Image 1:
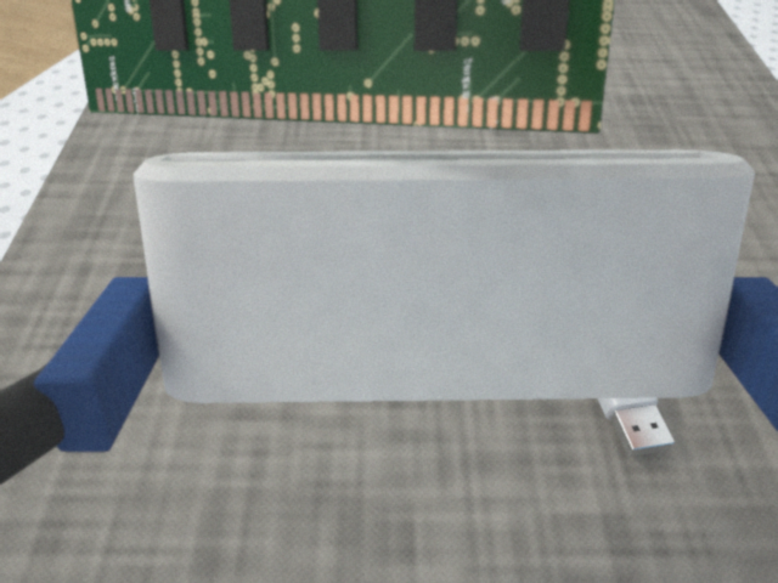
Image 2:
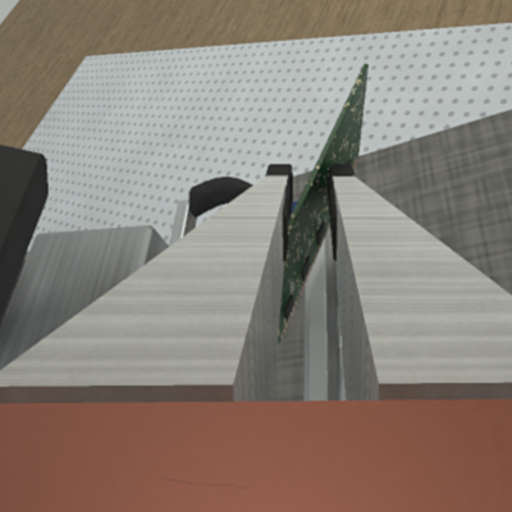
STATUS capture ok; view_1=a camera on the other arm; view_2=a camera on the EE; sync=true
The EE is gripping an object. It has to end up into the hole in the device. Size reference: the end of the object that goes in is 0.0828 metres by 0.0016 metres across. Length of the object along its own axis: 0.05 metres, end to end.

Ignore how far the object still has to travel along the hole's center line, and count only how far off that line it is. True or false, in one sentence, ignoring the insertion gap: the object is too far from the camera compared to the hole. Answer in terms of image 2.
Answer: True, it is too far from the camera.
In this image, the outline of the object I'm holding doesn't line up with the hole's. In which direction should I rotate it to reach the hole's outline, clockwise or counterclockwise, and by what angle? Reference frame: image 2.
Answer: Counterclockwise, 21°.
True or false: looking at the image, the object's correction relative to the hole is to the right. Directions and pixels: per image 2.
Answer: True
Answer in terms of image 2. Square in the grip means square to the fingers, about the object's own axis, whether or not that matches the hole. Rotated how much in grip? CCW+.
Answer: -21°
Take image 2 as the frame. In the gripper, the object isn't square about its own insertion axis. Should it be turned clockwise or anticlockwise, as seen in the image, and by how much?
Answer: anticlockwise, 21°
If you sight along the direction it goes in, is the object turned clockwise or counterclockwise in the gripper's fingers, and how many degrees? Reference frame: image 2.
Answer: Clockwise, 21 degrees
